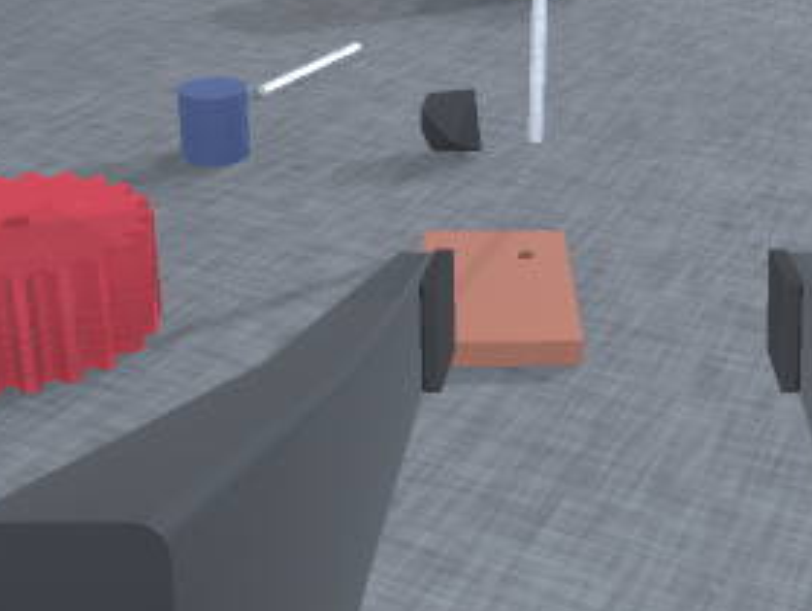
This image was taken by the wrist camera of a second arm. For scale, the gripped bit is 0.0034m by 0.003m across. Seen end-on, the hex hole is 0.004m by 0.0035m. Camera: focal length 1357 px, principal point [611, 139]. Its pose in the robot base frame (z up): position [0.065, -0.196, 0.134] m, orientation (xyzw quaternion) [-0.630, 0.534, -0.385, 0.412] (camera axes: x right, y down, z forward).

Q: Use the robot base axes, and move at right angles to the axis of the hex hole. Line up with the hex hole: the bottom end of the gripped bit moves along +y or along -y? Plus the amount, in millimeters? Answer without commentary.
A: 4 mm -y
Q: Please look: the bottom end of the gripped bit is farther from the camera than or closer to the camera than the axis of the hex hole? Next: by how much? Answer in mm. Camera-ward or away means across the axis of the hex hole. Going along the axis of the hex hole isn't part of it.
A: 31 mm farther
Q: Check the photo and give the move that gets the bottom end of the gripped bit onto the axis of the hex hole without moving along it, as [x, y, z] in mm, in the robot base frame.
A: [-31.0, -3.7, 0.0]
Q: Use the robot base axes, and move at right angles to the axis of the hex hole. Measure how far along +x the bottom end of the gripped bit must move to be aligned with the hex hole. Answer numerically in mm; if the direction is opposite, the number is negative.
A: -31
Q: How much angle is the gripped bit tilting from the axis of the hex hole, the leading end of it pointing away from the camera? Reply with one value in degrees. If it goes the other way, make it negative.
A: 1
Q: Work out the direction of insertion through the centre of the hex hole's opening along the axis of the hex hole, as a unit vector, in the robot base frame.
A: [0.00, 0.00, -1.00]
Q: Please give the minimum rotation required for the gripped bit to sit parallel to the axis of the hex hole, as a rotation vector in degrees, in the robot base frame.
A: [0, 1, 0]
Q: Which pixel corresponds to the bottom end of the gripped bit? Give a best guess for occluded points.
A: [535, 141]
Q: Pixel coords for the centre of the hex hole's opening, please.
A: [524, 254]
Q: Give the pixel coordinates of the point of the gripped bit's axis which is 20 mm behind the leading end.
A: [538, 58]
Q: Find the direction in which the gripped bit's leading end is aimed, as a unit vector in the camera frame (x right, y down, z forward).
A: [-0.05, 0.93, 0.37]
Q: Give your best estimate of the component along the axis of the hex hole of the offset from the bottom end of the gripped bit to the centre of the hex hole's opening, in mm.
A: 14
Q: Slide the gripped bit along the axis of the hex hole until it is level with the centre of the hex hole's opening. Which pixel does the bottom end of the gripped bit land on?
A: [534, 195]
